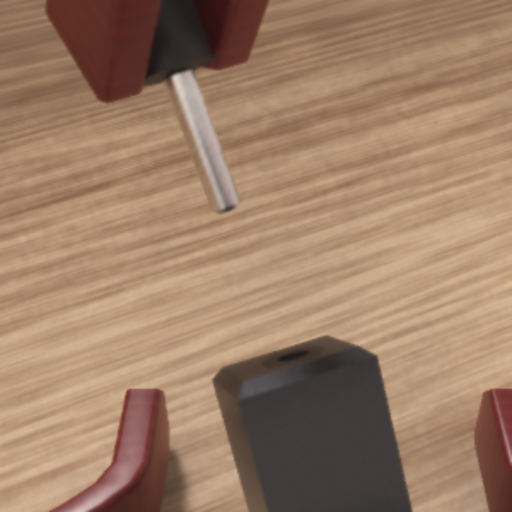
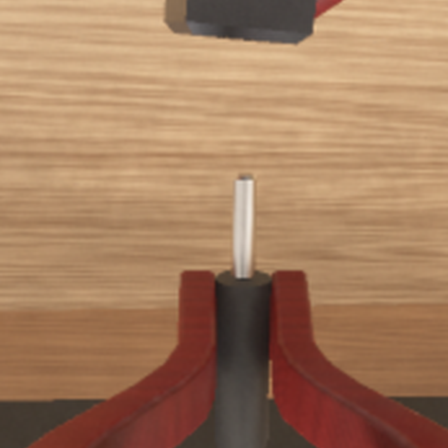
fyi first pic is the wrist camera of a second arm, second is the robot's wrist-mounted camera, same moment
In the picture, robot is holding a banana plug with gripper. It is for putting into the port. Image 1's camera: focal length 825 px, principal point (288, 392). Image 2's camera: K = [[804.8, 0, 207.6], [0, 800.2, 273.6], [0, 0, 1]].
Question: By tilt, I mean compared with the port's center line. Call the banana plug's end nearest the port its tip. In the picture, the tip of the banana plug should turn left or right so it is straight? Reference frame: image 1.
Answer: left
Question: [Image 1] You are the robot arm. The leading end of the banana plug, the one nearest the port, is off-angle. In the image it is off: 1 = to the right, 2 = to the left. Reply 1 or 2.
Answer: 1
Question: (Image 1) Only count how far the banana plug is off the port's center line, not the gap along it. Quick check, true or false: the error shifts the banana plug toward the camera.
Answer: True
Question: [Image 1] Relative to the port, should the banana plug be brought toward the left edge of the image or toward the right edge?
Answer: It should be brought toward the right edge.
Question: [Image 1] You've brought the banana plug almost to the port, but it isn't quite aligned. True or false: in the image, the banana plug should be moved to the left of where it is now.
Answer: False
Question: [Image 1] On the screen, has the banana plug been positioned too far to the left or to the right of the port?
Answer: It has been positioned too far to the left.
